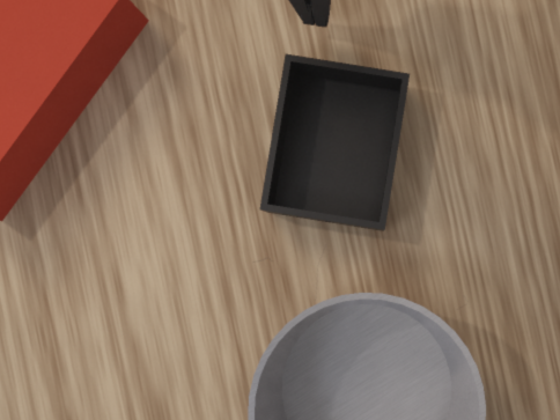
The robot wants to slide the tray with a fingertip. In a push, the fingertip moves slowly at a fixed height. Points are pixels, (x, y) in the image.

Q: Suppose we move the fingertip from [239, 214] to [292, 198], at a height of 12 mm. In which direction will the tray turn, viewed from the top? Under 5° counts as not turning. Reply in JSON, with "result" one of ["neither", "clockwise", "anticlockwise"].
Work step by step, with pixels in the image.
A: In the image, it goes mostly right.
The center of mass is at [336, 146].
The push's line passes below the center of mass.
Pushing right, below the center of mass, turns it counterclockwise.
Answer: {"result": "anticlockwise"}
